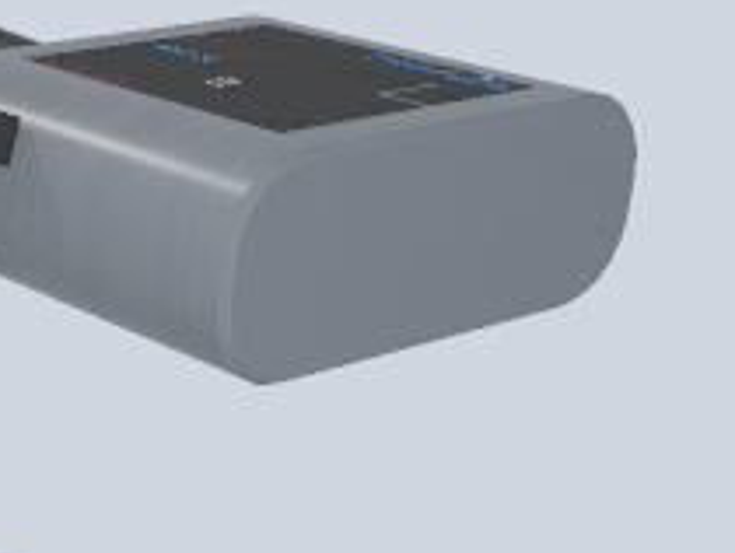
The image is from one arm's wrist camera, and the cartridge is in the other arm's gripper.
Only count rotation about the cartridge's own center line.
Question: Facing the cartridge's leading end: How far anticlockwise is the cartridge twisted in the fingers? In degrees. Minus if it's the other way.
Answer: 12.5

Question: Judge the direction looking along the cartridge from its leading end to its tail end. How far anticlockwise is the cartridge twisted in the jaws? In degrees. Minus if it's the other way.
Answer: 12.5

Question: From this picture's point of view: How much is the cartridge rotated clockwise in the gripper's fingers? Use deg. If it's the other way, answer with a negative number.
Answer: -12.5

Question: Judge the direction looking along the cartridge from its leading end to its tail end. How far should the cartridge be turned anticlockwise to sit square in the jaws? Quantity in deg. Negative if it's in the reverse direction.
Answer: -12.5
